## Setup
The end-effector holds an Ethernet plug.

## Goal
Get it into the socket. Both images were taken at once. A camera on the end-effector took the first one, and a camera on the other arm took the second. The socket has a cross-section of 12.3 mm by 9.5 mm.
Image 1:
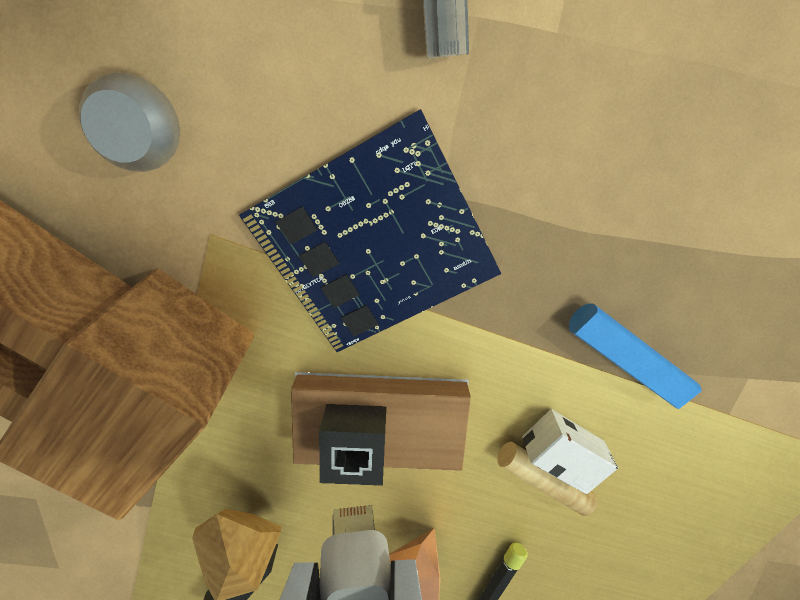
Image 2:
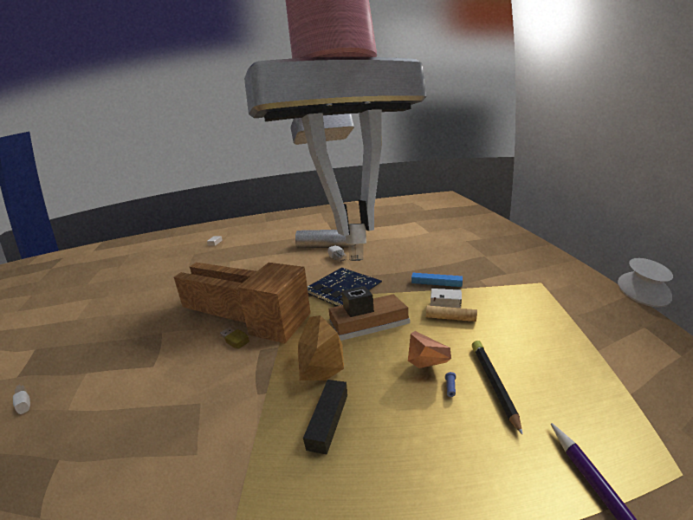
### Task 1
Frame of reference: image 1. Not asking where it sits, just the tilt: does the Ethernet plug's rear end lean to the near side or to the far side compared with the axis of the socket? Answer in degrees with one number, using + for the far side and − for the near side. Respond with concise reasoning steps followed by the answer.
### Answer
If it were straight, the Ethernet plug would be seen about 44° from end-on
It's seen about 37° from end-on
Its rear end leans 44 - 37 = 7° to the near side, so its tip points to the far side
So: -7
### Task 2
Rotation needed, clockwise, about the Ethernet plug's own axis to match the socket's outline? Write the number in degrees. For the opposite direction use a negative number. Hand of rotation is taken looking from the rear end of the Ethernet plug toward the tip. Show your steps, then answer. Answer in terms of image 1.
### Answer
Across its tip, its midline runs from (333, 518) to (372, 513)
Matched to the socket, that would run from (333, 517) to (372, 515)
So it's rolled about 5° counterclockwise
So: 5
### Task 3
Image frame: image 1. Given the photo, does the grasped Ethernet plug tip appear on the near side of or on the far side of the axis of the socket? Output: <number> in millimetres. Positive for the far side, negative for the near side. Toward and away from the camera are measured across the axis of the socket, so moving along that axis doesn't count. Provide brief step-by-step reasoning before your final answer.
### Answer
Image 1: tip at (353, 516), socket at (351, 458)
Image 2: tip at (356, 259), socket at (356, 292)
Let g be the gap along the axis, d the offset away from image 1's camera, and s the offset to the right in image 1
s ≈ 3.0 mm
In image 1 it looks 16.0 mm out along the axis: 0.62 g + 0.78 d - 0.01 s = 16.0
In image 2 it looks 29.7 mm out along the axis: 0.91 g - 0.4 d + 0.08 s = 29.7
Solving: g = 30.7 mm, d = -3.8 mm
So: -3.8
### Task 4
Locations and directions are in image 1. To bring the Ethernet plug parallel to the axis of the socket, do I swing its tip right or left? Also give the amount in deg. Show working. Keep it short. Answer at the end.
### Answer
Tip at (353, 516)
20 mm back along its center line: (355, 566)
If it were straight, that would be at (346, 575)
The difference has a component of 8.2 px right
At about 3.88 px/mm, that's 8.2 / 3.88 = 2.1 mm
Its rear end leans asin(2.1 / 20) = 6° that way, so its tip points left
So: 6° right
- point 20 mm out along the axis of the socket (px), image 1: (345, 499)
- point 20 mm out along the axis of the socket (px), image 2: (355, 272)
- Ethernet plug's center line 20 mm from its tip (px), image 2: (355, 238)
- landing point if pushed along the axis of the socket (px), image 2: (359, 290)
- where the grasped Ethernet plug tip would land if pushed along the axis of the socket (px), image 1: (361, 451)
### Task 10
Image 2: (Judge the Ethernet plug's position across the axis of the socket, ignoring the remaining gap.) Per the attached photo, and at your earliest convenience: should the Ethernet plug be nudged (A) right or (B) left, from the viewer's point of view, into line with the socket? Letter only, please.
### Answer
B
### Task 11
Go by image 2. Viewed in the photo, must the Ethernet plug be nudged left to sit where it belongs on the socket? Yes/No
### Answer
Yes
